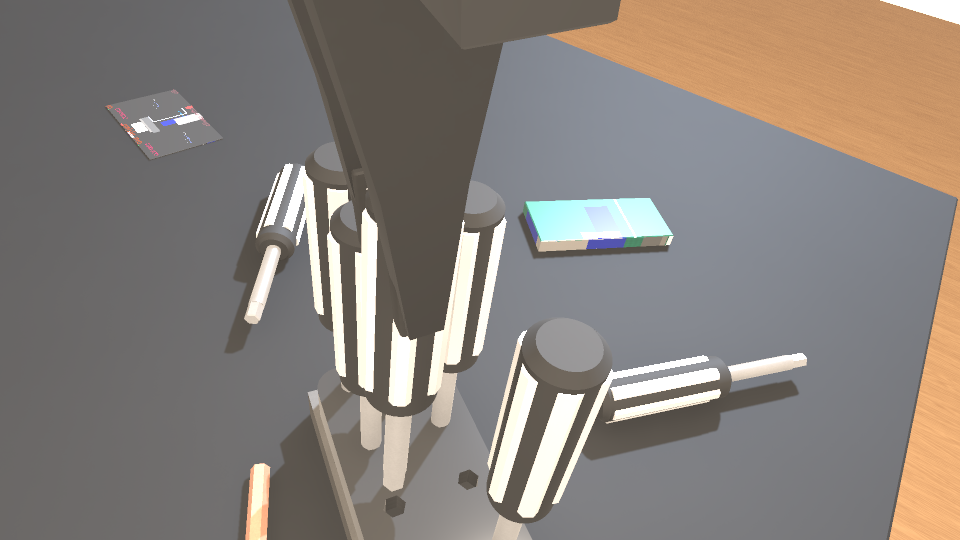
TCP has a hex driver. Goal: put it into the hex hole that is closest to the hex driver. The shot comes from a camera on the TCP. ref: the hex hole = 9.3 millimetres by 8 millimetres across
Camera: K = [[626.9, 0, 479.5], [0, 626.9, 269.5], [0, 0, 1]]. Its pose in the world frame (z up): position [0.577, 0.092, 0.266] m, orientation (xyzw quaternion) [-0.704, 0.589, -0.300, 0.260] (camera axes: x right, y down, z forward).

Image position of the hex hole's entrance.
x=394, y=506
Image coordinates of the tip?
x=393, y=481
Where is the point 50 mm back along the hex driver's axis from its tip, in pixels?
x=399, y=402
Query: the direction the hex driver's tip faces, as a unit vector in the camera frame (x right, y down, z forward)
[-0.13, 0.73, 0.67]
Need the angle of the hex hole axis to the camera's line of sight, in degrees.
26 degrees
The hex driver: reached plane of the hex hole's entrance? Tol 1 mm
no
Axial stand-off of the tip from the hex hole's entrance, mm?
19.1 mm
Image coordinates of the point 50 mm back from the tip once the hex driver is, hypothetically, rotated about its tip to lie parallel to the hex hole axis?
x=397, y=405
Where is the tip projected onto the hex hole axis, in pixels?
x=395, y=482
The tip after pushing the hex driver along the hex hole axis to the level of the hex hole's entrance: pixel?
x=392, y=505
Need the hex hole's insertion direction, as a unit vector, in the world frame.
[0.00, 0.00, -1.00]
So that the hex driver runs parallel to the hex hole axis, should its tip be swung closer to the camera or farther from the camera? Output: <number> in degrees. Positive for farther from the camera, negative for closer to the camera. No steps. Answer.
1
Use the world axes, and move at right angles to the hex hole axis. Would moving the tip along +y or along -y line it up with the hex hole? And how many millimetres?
-y, 0.8 mm
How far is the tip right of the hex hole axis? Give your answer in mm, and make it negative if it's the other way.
-0.8
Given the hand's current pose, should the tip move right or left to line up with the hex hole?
right
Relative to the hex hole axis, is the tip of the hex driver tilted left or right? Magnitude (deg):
left, 1 degree
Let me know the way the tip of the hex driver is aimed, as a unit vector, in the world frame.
[-0.03, 0.01, -1.00]
